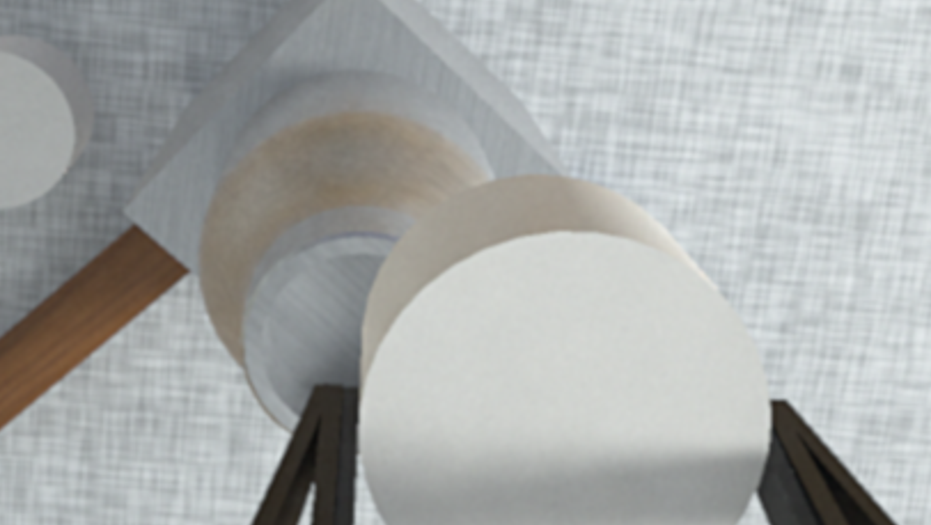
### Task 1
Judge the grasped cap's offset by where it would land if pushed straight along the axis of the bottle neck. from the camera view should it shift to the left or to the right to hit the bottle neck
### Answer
to the left
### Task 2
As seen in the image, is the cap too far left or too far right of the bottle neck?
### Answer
Too far right
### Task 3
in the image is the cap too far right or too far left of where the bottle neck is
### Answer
too far right
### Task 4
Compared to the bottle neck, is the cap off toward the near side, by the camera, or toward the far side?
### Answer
Toward the near side, 7.8 mm.
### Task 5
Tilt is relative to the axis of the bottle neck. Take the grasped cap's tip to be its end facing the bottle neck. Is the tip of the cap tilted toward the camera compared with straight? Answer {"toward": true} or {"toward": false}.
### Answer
{"toward": false}
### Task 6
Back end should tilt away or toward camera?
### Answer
away
